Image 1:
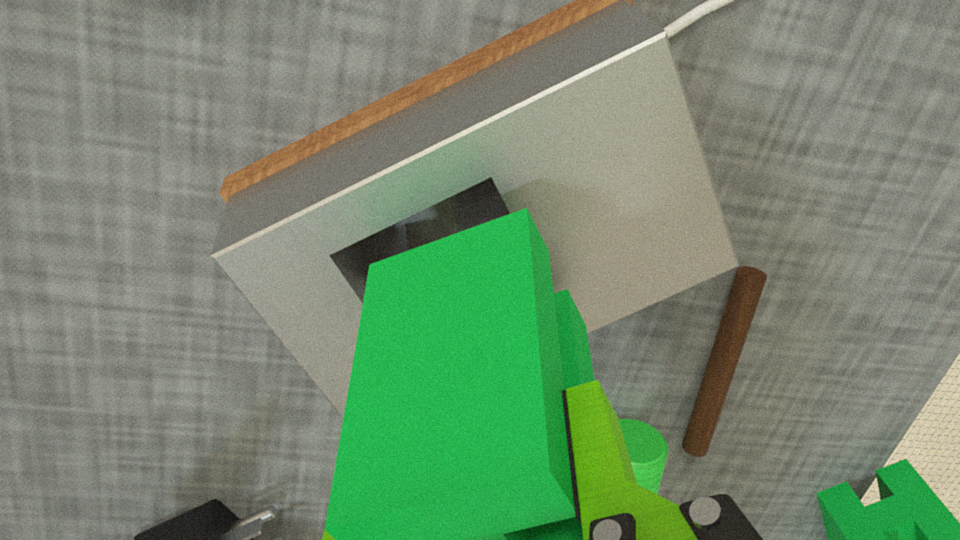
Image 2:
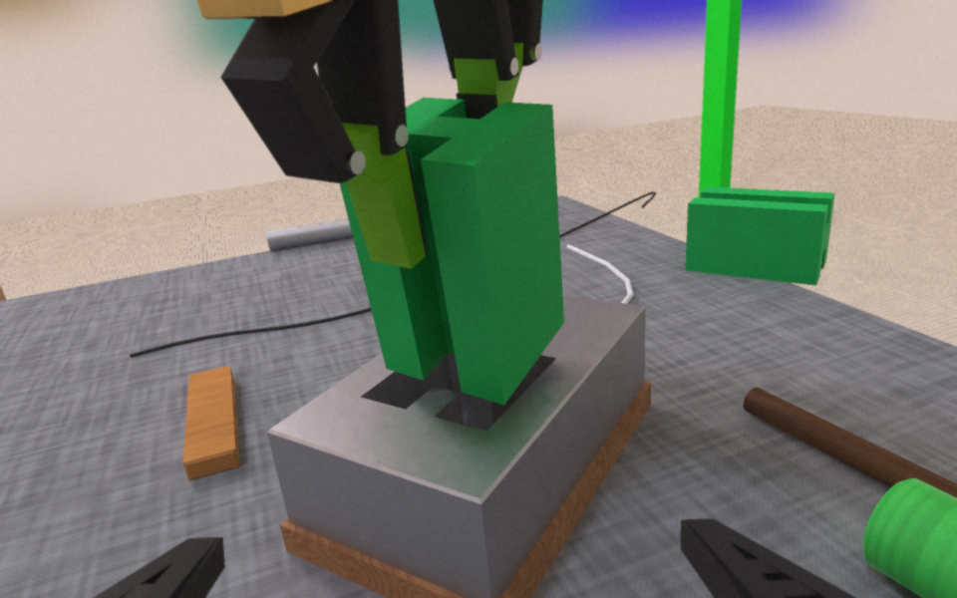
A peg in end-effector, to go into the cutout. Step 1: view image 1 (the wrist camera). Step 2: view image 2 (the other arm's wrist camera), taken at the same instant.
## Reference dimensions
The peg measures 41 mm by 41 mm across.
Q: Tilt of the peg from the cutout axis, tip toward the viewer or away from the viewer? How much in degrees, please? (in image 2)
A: away, 11°
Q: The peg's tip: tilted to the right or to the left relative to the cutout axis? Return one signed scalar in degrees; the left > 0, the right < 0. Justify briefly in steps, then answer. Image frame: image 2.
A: Tip at (477, 345)
50 mm back along its center line: (455, 199)
If it were straight, that would be at (461, 187)
The difference has a component of 7.8 px to the left
At about 3.62 px/mm, that's 7.8 / 3.62 = 2.2 mm
Its rear end leans asin(2.2 / 50) = 3° that way, so its tip points to the right
=> -3
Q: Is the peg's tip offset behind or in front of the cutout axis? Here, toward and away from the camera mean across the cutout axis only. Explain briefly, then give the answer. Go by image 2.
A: Image 2: tip at (477, 345), cutout at (461, 376)
Image 1: tip at (481, 295), cutout at (448, 283)
Let g be the gap along the axis, d the offset away from image 2's camera, and s the offset to the right in image 2
s ≈ 6.0 mm
In image 2 it looks 9.2 mm out along the axis: 0.87 g + 0.48 d - 0.01 s = 9.2
In image 1 it looks 4.7 mm out along the axis: 0.55 g - 0.65 d + 0.52 s = 4.7
Solving: g = 8.2 mm, d = 4.5 mm
=> behind
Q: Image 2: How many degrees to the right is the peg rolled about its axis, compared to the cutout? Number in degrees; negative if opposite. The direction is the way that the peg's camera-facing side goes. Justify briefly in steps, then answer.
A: Across its tip, its midline runs from (423, 331) to (536, 360)
Matched to the cutout, that would run from (423, 331) to (536, 360)
So it's rolled about 0°
=> 0
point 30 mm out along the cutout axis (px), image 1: (462, 355)
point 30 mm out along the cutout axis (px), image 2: (451, 287)
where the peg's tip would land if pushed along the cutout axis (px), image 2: (479, 368)
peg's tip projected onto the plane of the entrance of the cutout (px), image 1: (477, 278)
